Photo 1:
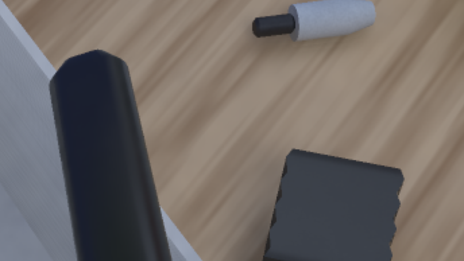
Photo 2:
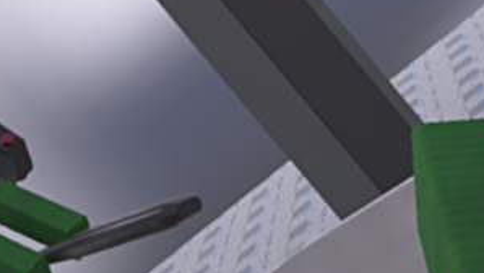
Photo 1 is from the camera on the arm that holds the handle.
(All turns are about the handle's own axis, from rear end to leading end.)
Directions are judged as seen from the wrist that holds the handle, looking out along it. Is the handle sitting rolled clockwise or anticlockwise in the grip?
Anticlockwise
